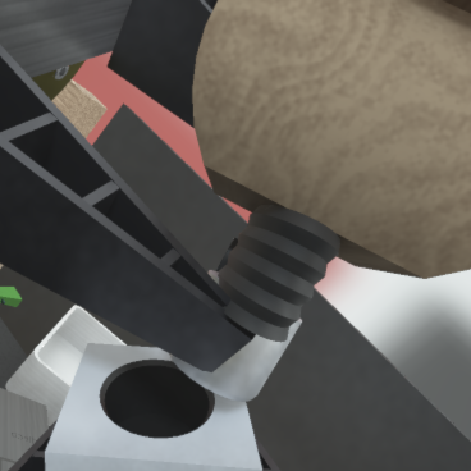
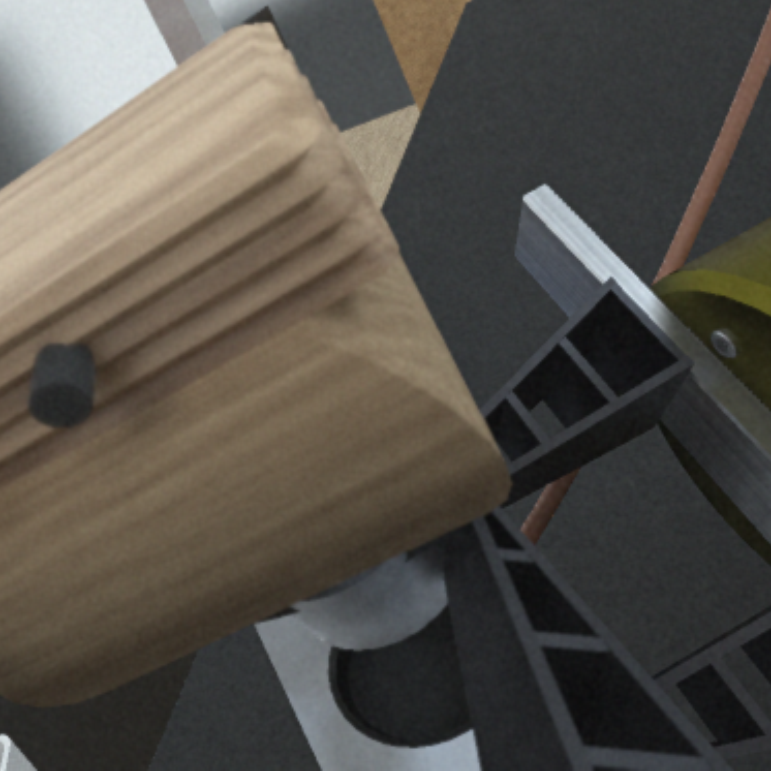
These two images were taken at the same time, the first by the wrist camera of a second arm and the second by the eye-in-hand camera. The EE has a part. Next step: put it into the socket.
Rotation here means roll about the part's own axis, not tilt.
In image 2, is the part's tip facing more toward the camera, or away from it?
away

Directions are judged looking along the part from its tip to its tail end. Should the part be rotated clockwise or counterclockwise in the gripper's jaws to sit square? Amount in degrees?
counterclockwise, 12°
